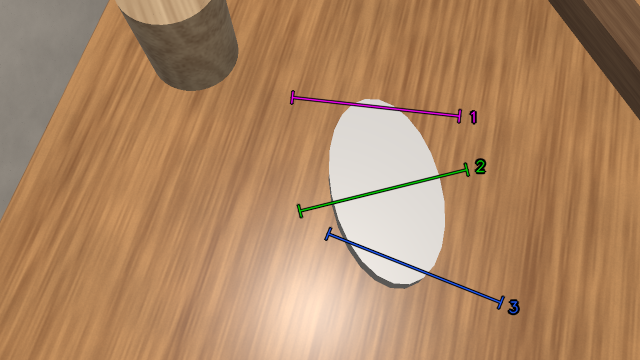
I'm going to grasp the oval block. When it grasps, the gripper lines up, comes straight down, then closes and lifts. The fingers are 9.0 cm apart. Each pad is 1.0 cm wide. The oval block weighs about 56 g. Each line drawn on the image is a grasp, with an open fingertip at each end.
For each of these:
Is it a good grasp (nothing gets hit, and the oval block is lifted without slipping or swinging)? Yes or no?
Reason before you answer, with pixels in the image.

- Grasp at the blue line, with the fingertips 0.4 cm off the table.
Open fingertips: (328, 233) and (500, 302)
Way in: clear.
The fingers overlap it by 1.0 cm from their tips.
They meet a corner or a slope.
That's too steep for friction to hold.
Answer: No
